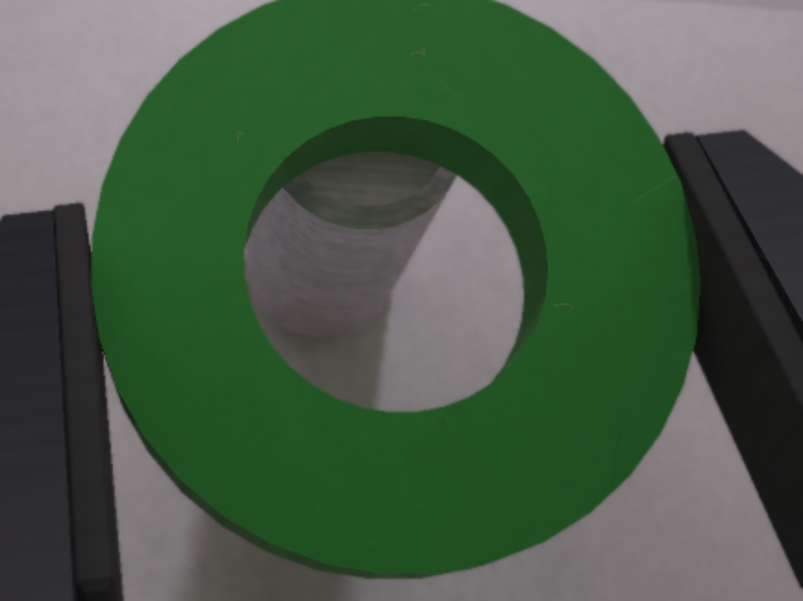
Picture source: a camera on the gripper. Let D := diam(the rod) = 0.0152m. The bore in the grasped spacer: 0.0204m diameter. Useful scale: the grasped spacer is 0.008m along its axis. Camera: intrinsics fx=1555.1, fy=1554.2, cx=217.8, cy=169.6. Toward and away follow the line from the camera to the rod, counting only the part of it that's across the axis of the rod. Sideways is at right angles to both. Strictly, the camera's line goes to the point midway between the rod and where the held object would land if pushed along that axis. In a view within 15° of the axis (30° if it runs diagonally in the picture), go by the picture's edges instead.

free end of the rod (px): (366, 126)
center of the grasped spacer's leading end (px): (381, 286)
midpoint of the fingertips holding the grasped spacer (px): (374, 219)
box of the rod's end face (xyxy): [284, 49, 449, 205]
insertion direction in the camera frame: [-0.02, 0.30, 0.95]
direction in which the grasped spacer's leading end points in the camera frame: [-0.02, 0.30, 0.95]

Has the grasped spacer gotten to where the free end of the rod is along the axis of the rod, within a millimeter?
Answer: yes
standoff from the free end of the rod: 0.1 mm
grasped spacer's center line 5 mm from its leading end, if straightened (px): (390, 269)
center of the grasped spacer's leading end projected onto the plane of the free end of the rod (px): (381, 286)

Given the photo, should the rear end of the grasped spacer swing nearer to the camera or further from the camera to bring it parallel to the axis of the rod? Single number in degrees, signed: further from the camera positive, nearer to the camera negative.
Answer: 0

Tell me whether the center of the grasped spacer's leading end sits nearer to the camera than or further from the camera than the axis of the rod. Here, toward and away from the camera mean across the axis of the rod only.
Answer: nearer

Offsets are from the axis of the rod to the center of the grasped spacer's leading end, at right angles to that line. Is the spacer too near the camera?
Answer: Yes
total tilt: 0°
